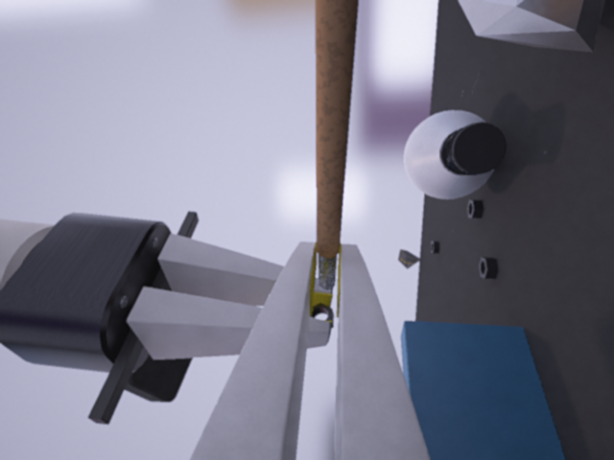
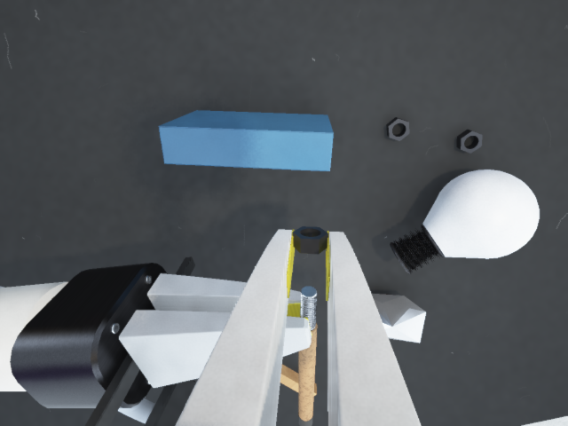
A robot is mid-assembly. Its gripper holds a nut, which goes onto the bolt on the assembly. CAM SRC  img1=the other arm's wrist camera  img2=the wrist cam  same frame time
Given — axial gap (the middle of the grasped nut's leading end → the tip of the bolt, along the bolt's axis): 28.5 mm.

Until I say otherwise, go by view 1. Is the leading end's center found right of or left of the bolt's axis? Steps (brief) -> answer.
Leading end at x=319, y=314, bolt at x=326, y=283
Gap along the axis ≈ 28.5 mm
Pushed straight on, it lands at x=319, y=282
Its miss has a component of 6.9 px left
Scale that way ≈ 2.23 px/mm
Offset = 6.9 / 2.23 = 3.1 mm
Answer: Left

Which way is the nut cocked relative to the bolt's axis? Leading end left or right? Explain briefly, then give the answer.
Leading end at x=319, y=314
10 mm back along its center line: x=322, y=324
If it were straight, that would be at x=319, y=324
The difference has a component of 3.6 px right
At about 1.88 px/mm, that's 3.6 / 1.88 = 1.9 mm
Its back end leans asin(1.9 / 10) = 11° that way, so its leading end points left
Answer: Left
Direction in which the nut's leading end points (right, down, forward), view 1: [-0.21, -0.68, -0.70]
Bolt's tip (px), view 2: x=308, y=291
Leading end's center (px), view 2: x=309, y=247
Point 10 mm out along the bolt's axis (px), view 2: x=309, y=275
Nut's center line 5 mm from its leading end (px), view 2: x=310, y=236
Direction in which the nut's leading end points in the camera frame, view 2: [0.00, 0.94, 0.34]
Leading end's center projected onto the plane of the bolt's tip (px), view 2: x=308, y=296
